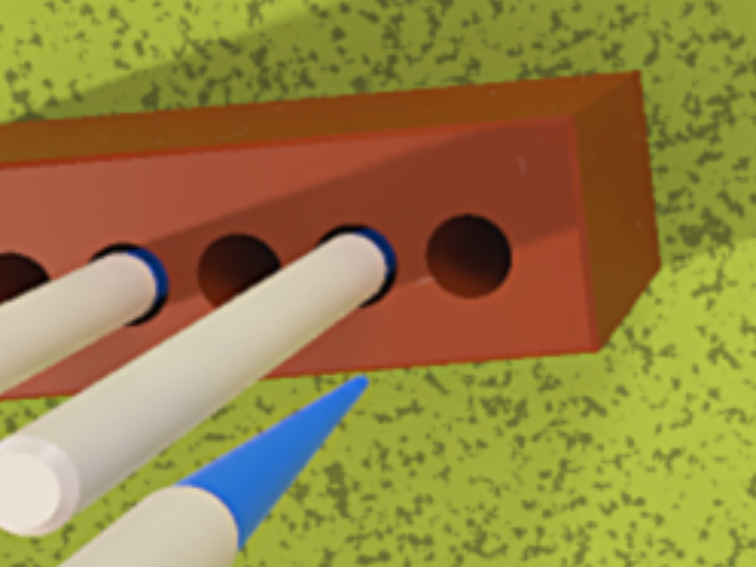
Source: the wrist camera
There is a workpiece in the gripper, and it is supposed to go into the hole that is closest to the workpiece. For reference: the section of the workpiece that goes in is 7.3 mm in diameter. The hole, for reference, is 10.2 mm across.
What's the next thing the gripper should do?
Move the workpiece 1.3 mm left and 2.5 mm up in the image. Then push it straight in.

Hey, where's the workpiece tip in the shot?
(360, 383)

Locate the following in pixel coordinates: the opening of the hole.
(469, 256)

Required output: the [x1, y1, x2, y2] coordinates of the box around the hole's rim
[425, 214, 512, 298]

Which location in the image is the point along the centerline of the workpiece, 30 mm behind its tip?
(215, 510)

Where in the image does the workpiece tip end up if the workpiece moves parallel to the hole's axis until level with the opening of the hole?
(481, 277)
